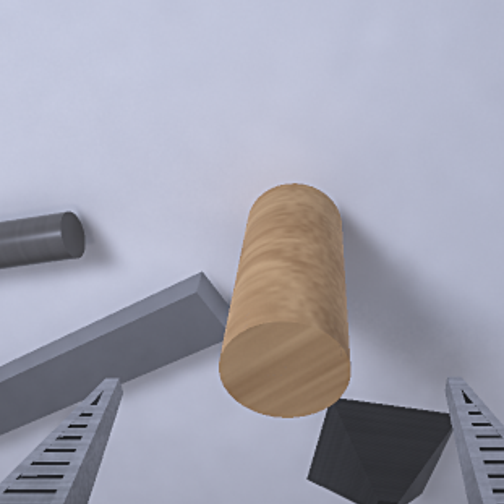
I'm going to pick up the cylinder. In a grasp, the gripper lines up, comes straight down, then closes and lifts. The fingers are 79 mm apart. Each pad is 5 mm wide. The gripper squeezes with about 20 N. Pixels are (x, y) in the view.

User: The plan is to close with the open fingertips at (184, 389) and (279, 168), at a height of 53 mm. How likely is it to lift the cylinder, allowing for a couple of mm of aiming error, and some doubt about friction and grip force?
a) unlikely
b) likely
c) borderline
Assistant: a
